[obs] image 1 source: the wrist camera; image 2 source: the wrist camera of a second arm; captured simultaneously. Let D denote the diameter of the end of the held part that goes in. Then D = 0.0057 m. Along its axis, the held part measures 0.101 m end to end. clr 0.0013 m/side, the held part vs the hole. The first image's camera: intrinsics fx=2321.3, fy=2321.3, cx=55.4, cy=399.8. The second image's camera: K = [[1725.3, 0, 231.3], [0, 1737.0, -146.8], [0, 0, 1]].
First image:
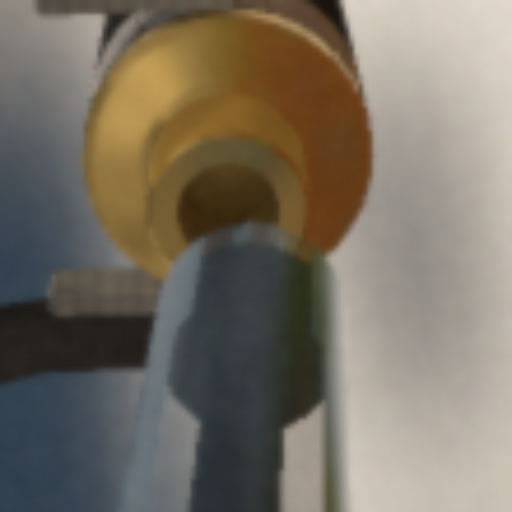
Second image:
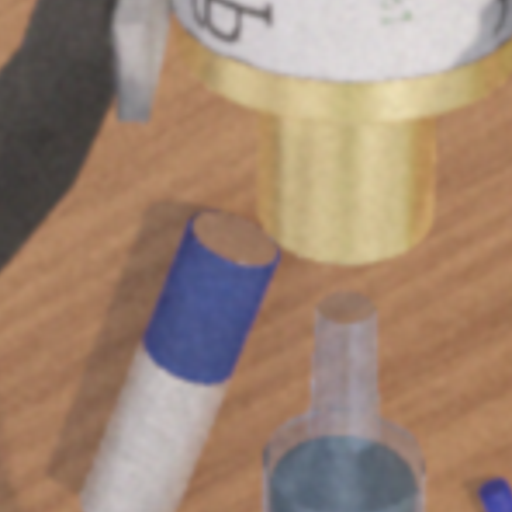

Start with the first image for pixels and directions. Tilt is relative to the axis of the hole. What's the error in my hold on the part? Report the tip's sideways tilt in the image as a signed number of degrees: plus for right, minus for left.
2.6°

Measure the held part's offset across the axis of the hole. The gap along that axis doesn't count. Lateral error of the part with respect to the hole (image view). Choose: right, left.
Right

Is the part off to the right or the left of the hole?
It's off to the right.
